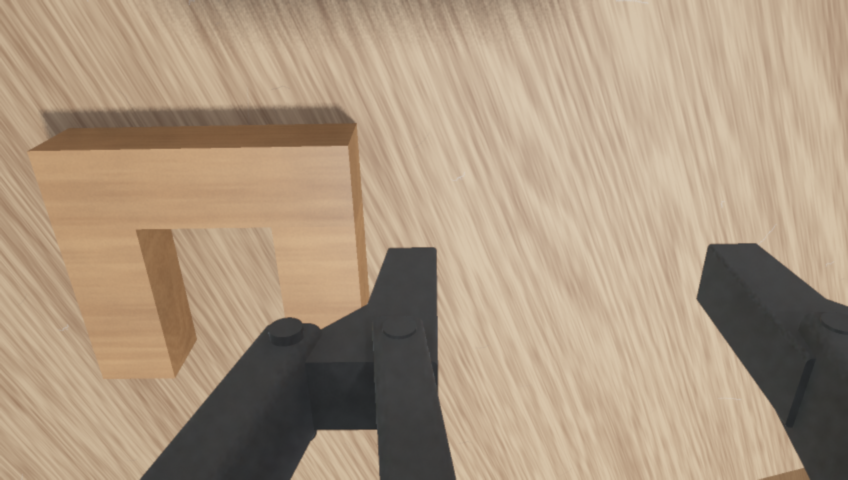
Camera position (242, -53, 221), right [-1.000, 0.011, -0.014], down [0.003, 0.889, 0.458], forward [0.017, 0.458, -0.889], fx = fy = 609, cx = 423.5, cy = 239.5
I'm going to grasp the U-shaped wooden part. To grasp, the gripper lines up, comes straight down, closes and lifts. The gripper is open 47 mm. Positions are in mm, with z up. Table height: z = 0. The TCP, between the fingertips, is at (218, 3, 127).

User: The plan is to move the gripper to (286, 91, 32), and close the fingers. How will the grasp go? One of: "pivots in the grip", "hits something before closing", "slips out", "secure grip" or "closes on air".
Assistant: closes on air

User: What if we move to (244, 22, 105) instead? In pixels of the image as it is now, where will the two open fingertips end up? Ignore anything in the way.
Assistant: (320, 298) and (529, 296)

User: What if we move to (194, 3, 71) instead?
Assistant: (526, 166) and (709, 164)

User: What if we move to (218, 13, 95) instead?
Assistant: (436, 243) and (640, 241)

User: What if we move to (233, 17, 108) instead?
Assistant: (367, 288) and (584, 286)
